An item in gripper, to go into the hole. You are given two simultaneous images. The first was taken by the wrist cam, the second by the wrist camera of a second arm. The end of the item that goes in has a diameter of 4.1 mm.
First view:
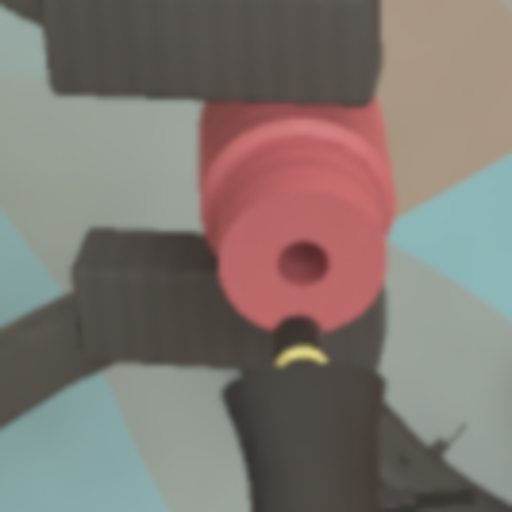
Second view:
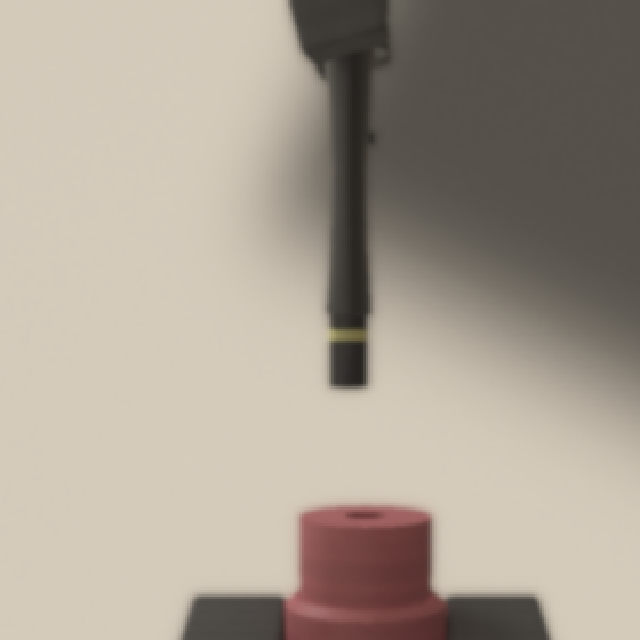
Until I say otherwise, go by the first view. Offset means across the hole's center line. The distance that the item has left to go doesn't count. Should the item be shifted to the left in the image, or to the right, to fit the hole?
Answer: It should be shifted to the right.

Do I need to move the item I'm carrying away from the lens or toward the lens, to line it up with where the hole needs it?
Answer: I need to move it away from the lens.

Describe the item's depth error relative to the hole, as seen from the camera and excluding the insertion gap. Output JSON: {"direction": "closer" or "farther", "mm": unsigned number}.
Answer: {"direction": "closer", "mm": 1.8}
